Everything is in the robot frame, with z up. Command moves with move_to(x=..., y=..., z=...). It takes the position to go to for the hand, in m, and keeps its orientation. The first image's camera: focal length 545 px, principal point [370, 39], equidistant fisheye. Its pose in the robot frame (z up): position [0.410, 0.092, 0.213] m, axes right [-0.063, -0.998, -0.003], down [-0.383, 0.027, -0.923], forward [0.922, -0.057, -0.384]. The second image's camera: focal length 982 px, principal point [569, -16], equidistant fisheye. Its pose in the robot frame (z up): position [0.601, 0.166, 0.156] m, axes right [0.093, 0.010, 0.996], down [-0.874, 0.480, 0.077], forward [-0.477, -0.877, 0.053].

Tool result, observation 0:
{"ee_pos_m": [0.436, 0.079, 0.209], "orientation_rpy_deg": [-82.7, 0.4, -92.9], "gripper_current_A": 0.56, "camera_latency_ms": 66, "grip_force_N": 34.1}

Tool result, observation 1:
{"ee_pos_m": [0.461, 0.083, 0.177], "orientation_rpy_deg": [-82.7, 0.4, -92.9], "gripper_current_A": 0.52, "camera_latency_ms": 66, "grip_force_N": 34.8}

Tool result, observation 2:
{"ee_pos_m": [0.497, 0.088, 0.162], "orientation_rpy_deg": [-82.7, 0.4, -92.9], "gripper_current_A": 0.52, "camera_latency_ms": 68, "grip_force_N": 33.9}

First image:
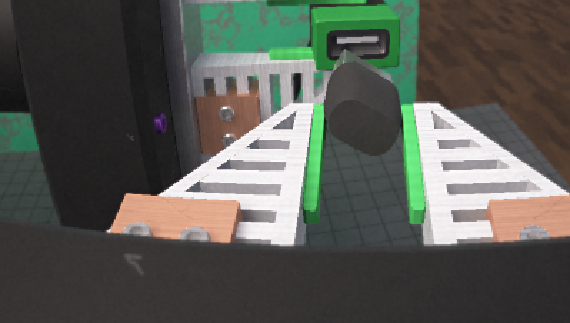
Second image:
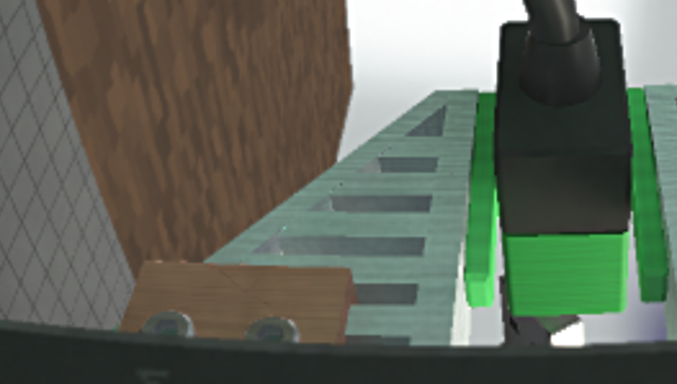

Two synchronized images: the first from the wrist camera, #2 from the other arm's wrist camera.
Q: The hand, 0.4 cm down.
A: move_to(x=0.497, y=0.088, z=0.158)
